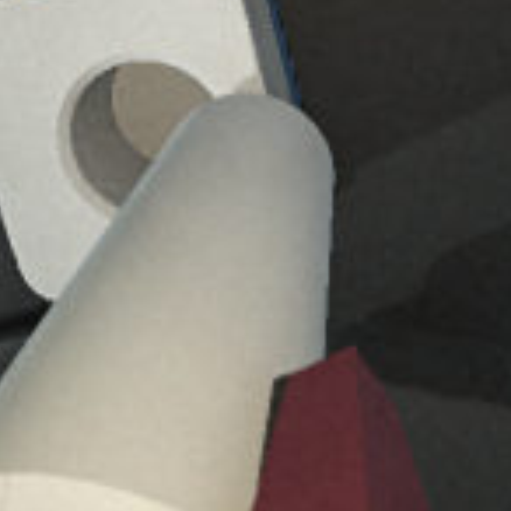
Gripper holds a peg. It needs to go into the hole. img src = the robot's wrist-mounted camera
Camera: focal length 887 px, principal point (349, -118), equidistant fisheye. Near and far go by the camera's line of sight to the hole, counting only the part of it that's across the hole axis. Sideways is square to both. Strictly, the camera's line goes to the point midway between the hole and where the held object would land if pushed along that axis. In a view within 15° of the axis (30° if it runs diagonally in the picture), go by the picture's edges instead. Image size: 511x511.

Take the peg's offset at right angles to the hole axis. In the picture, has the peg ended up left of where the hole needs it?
No
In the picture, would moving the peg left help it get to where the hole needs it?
Yes
